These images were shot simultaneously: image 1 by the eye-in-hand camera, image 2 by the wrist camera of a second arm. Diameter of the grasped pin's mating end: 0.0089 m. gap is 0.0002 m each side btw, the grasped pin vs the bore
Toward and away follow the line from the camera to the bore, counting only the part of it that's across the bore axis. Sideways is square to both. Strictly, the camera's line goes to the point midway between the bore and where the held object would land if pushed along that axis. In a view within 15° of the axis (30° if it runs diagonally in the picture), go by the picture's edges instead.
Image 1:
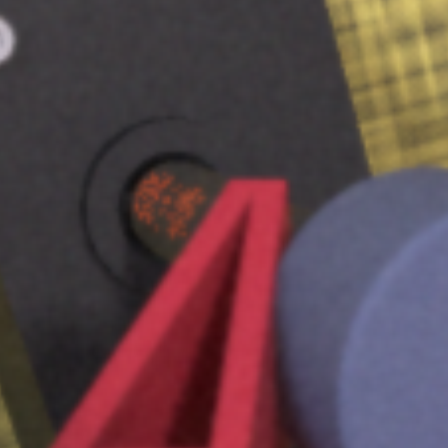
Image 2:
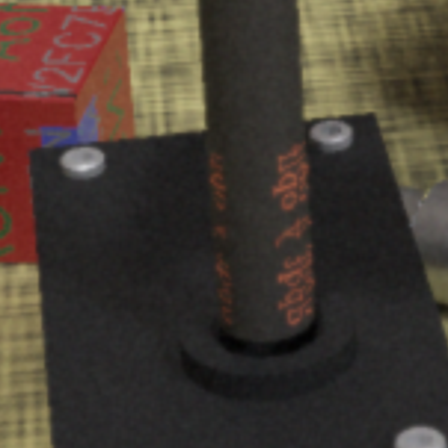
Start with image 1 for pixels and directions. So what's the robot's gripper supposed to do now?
It's lined up and straight, so guide it straight in.
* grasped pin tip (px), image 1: [178, 209]
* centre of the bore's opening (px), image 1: [174, 208]
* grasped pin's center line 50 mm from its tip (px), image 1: [367, 307]
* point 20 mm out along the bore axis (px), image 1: [235, 239]
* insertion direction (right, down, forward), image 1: [-0.41, -0.18, 0.89]
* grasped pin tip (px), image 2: [266, 315]
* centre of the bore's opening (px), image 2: [267, 326]
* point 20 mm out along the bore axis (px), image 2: [255, 138]
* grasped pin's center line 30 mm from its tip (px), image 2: [249, 27]
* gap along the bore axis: 1.2 mm
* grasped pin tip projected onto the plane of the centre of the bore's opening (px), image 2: [267, 326]
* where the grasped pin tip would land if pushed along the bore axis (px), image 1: [174, 207]
